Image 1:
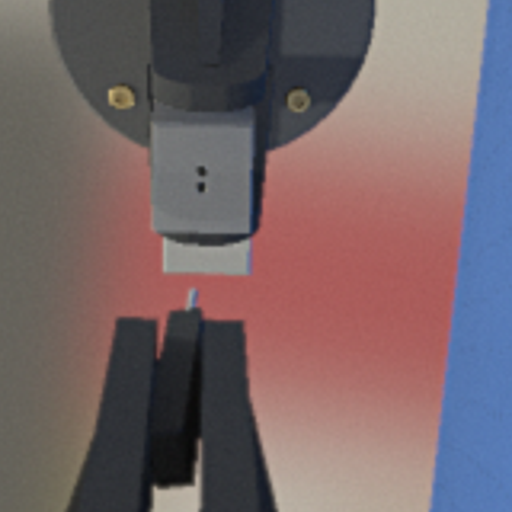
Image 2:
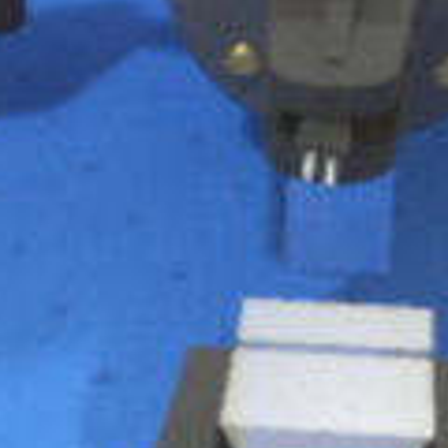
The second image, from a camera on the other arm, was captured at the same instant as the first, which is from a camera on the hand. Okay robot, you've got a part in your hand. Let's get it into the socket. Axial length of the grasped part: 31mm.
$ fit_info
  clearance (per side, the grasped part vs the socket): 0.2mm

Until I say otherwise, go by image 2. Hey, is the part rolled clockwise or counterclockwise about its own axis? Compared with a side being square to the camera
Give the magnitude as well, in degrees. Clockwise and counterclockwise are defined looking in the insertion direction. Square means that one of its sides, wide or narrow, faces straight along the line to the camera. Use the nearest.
counterclockwise, 8°
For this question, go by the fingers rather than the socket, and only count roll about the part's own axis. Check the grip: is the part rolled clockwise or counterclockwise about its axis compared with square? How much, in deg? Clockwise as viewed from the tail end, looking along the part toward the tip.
counterclockwise, 12°
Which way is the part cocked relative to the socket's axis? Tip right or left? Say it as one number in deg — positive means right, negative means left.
0
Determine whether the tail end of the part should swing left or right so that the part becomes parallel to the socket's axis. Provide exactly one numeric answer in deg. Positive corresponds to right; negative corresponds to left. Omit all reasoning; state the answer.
0
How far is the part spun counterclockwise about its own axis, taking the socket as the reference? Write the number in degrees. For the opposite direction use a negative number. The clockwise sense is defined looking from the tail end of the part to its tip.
12
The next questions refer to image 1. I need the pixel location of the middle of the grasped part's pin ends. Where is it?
(195, 302)
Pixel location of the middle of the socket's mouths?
(202, 179)
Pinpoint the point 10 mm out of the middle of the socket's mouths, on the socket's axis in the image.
(201, 209)
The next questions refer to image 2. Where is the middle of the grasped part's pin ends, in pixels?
(318, 183)
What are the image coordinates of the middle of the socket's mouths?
(334, 371)
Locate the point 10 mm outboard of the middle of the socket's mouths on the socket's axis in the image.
(339, 321)
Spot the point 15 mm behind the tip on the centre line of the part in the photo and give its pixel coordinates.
(324, 128)
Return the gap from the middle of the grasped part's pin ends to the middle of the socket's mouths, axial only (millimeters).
43.5 mm
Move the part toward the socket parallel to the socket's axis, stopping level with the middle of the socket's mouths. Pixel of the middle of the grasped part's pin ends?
(293, 368)
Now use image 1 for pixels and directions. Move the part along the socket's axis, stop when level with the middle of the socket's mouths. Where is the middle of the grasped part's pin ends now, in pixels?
(201, 154)
